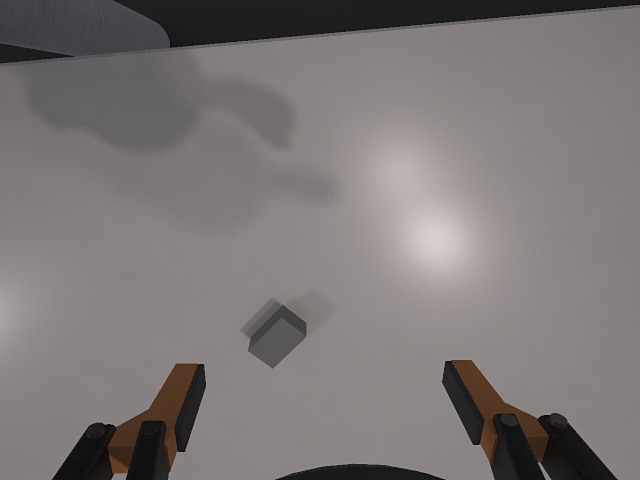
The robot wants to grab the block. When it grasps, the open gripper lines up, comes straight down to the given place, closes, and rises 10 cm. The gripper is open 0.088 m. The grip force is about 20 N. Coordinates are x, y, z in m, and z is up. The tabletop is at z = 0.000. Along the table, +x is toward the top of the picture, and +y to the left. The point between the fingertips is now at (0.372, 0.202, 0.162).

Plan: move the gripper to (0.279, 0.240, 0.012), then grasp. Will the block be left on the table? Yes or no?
No
